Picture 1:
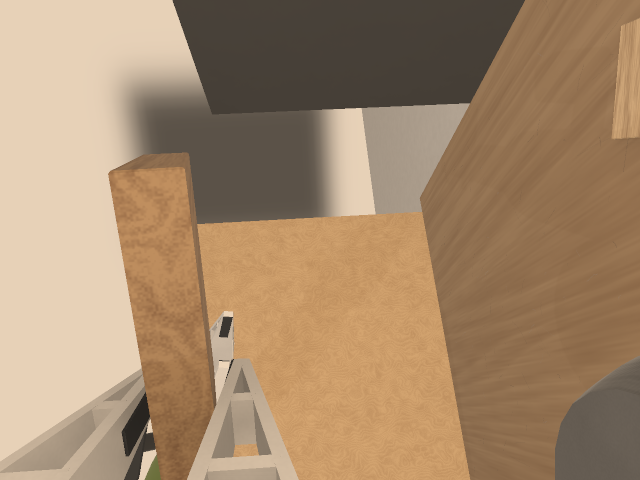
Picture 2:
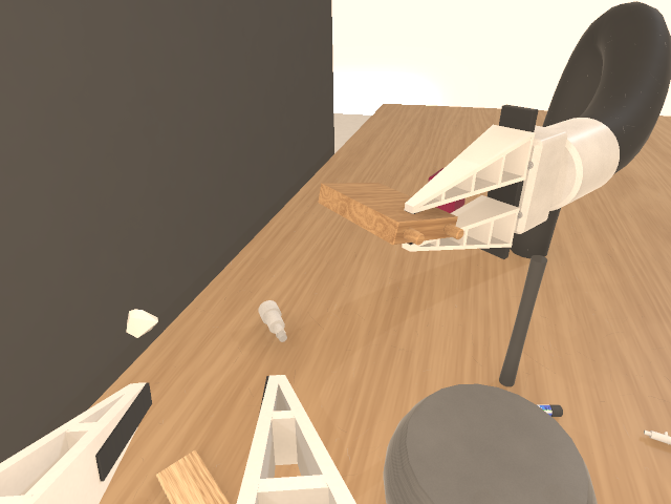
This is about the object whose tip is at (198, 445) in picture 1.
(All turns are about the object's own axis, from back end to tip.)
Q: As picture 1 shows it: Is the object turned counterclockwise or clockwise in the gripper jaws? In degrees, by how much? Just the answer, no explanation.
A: 13° counterclockwise
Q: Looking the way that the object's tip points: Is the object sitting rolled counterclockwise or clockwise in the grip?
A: counterclockwise
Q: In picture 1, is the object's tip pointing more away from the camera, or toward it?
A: away
